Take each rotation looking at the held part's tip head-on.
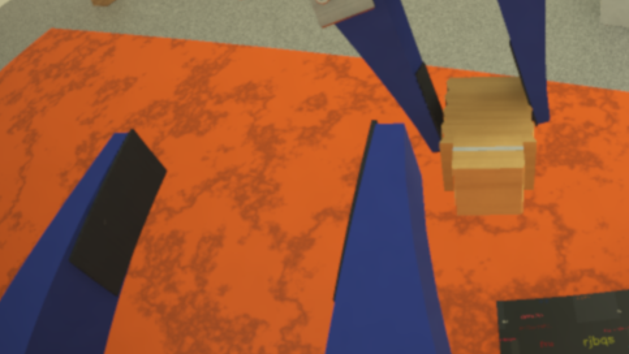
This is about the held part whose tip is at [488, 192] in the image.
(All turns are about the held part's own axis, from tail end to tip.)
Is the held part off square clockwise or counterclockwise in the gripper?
Clockwise

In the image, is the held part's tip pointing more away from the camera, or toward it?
Toward
